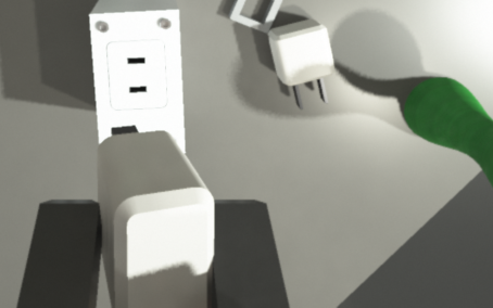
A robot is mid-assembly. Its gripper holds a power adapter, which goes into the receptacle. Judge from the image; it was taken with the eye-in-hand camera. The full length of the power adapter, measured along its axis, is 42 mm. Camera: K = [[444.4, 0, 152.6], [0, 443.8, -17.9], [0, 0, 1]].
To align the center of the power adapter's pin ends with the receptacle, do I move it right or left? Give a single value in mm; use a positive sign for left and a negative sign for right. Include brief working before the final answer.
Leading end at [123, 152], receptacle at [137, 75]
Gap along the axis ≈ 75.3 mm
Pushed straight in, it lands at [135, 57]
Its miss has a component of 3.9 px left
Scale that way ≈ 2.38 px/mm
Offset = 3.9 / 2.38 = 1.6 mm
Final answer: -1.6

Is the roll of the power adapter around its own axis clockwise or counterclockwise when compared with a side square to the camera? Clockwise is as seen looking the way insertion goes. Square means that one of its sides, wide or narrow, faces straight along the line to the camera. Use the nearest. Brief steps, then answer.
Across its leading end, its midline runs from [110, 153] to [135, 150]
Square to the camera, that would run from [111, 157] to [134, 147]
So it's rolled about 18° clockwise
Final answer: clockwise

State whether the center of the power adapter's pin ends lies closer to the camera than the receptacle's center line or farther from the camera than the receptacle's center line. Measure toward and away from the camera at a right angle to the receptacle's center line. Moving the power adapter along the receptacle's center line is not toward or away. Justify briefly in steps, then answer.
Leading end at [123, 152], receptacle at [137, 75]
Gap along the axis ≈ 75.3 mm
Pushed straight in, it lands at [135, 57]
Its miss has a component of 17.9 px closer to the camera
Scale that way ≈ 2.28 px/mm
Offset = 17.9 / 2.28 = 7.9 mm
Final answer: closer

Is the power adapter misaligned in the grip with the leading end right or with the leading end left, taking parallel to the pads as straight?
left

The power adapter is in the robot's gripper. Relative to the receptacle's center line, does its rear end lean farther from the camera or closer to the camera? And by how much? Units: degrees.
4 degrees closer

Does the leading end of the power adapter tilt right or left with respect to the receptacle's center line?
left

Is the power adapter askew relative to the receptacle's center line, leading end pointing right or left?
left
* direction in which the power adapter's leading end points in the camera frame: [-0.24, -0.10, 0.97]
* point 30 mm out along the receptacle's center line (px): [134, 105]
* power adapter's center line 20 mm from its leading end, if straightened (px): [116, 203]
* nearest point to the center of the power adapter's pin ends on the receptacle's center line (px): [126, 181]
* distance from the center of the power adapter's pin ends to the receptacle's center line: 8.0 mm
